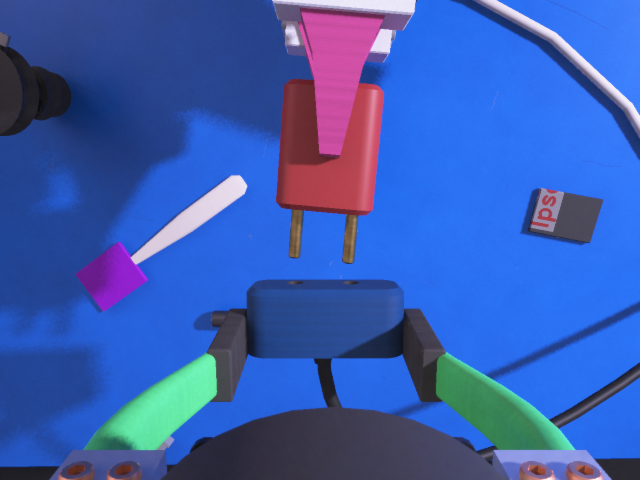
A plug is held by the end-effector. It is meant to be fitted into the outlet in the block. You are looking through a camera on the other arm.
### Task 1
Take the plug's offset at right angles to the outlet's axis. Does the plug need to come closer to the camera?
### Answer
Yes.
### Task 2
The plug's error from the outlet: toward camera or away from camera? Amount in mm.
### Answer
Away from camera, 5.2 mm.
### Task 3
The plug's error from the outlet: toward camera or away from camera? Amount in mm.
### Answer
Away from camera, 5.2 mm.
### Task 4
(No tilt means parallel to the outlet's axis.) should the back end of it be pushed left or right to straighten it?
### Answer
left
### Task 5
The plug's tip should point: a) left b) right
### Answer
b
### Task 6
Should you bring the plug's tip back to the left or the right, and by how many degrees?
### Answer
The right, 5°
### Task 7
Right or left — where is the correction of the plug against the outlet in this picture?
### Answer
Right
